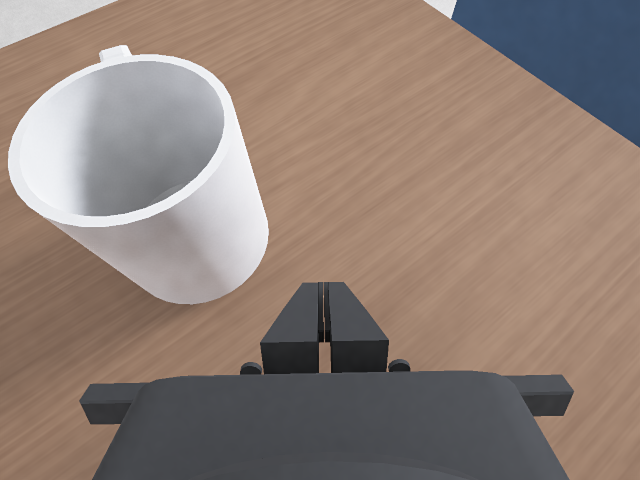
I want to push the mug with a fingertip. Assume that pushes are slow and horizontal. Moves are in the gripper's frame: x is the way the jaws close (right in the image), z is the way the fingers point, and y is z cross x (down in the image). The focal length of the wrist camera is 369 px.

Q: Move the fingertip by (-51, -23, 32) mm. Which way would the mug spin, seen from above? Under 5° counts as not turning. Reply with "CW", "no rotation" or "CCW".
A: no rotation

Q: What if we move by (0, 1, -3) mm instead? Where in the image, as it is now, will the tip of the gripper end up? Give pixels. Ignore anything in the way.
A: (323, 294)

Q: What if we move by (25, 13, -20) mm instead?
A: (397, 351)
